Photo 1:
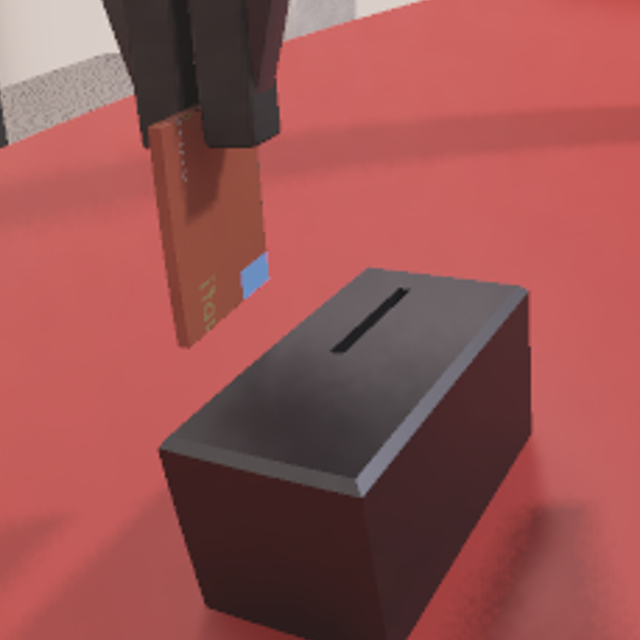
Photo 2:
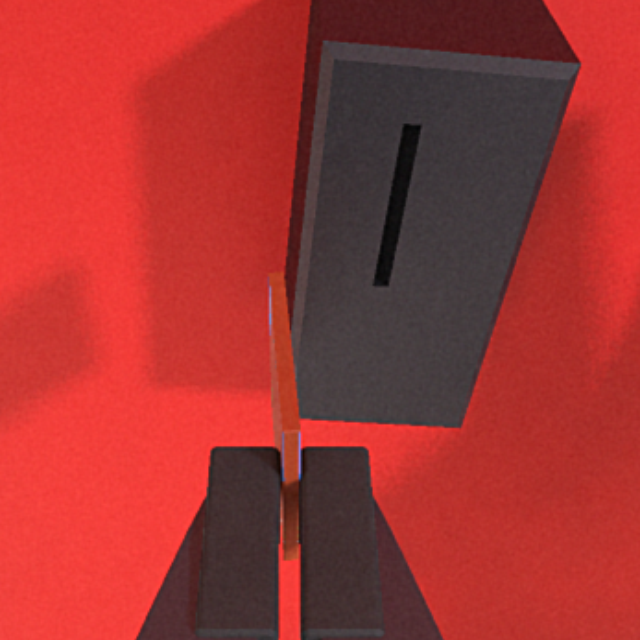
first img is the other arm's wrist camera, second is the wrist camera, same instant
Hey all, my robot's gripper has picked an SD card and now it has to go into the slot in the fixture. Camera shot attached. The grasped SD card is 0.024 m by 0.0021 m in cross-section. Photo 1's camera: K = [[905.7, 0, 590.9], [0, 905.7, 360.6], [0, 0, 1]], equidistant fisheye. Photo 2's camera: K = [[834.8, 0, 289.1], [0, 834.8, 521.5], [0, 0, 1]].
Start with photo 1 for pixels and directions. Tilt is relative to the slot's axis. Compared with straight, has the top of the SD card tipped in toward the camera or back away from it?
It has tipped 2 degrees in toward the camera.

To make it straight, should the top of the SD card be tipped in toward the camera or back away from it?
It should be tipped 2 degrees back away from the camera.

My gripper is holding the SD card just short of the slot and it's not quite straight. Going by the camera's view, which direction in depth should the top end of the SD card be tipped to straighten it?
Away from the camera

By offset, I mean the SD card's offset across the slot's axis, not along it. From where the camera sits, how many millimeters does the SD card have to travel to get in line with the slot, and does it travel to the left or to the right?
22.8 mm, to the right

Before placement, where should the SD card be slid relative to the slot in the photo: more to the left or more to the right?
It should be slid more to the right.

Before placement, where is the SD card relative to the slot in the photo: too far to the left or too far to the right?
It's too far to the left.

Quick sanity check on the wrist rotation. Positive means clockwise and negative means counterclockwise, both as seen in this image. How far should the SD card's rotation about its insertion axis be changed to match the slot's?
5°

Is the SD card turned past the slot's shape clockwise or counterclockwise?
counterclockwise

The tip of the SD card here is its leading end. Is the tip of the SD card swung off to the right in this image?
No.

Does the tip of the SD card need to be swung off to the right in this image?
Yes.

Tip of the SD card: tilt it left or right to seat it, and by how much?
Right by 2°

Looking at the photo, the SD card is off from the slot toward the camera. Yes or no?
Yes

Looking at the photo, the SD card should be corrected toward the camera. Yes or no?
No

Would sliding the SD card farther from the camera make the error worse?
No
